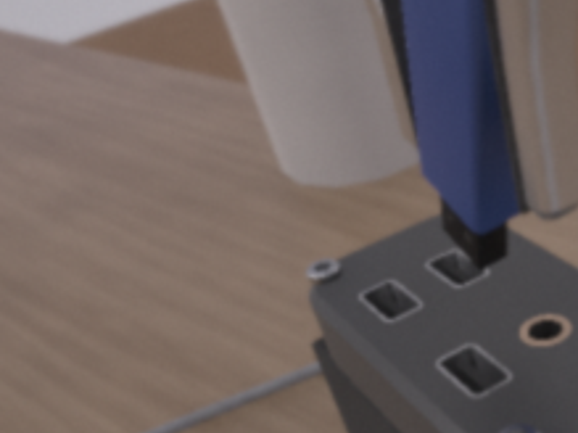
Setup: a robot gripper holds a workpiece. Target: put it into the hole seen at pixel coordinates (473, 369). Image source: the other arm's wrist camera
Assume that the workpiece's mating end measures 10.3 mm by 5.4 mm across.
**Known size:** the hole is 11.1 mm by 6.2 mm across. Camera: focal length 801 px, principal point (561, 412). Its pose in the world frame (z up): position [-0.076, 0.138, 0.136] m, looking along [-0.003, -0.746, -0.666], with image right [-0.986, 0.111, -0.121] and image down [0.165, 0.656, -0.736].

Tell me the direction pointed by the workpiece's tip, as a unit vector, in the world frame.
[0.14, -0.35, -0.92]

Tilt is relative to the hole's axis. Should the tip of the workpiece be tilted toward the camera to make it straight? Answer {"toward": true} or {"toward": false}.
{"toward": true}

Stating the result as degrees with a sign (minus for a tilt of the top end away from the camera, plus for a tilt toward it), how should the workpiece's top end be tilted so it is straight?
-22°

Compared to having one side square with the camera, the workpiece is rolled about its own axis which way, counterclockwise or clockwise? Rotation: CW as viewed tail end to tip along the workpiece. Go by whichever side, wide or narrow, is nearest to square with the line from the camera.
Counterclockwise

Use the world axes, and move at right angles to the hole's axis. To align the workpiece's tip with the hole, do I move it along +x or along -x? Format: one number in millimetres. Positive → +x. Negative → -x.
3.3

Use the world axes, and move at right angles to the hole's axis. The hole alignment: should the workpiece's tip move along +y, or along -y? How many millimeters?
13.7 mm +y

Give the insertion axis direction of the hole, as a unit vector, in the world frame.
[0.00, 0.00, -1.00]

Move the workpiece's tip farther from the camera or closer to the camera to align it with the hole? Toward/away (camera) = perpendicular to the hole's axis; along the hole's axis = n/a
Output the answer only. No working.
Closer

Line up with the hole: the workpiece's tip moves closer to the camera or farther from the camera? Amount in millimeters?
13.3 mm closer

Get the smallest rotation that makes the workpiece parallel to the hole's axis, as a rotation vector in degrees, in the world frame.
[21, 8, 0]

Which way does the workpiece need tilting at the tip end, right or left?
Right

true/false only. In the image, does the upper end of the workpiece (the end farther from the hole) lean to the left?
false
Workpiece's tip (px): (474, 242)
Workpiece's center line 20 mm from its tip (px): (471, 139)
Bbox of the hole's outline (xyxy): [437, 345, 511, 396]
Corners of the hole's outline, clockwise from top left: (437, 363), (470, 345), (511, 377), (476, 396)
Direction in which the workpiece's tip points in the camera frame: [-0.07, 0.47, 0.88]
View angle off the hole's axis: 53°
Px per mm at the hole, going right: 6.7
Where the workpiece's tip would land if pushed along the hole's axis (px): (490, 314)
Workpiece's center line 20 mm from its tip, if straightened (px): (446, 111)
